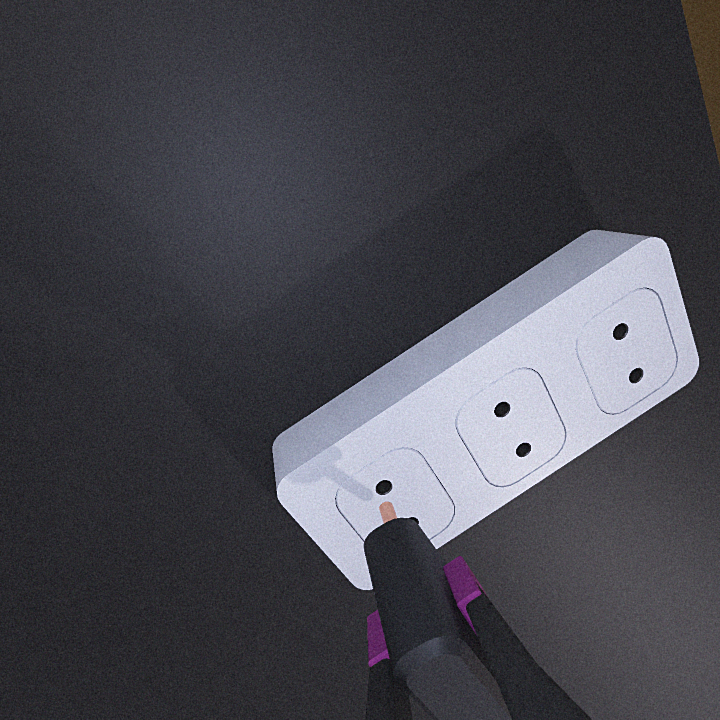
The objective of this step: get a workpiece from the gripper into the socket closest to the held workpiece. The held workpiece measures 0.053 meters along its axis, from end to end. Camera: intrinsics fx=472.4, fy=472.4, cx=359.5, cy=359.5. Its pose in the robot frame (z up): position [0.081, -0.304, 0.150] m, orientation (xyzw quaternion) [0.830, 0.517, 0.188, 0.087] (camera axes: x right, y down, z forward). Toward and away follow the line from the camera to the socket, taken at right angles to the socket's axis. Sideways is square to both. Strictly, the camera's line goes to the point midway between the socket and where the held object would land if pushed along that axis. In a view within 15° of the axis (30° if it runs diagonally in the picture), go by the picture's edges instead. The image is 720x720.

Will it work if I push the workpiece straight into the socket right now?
Not yet. Tilt the workpiece's tail end 4 degrees to the right, pivoting on its tip. Shift the workpiece 1.8 mm to the right and 2.3 mm away from the viewer. Then push it straight in.

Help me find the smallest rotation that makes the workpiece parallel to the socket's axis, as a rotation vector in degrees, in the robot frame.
[-4, -1, 0]

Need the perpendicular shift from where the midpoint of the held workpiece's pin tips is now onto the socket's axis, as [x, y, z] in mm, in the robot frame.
[2.4, 1.7, 0.0]

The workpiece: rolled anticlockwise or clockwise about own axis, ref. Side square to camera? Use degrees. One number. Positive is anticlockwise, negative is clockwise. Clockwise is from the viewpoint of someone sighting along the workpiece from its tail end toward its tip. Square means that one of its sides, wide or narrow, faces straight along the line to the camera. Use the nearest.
14

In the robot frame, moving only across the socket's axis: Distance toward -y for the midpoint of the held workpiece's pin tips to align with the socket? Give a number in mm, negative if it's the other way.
-1.7

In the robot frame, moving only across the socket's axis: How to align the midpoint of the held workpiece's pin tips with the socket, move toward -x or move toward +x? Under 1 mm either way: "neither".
+x
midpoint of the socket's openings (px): (397, 506)
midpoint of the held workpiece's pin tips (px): (400, 525)
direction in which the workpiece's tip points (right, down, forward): [-0.17, -0.38, 0.91]
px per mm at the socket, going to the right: 3.0
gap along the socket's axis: 11.1 mm
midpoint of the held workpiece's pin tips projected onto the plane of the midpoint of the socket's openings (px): (390, 503)
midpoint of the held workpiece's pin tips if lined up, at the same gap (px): (408, 528)
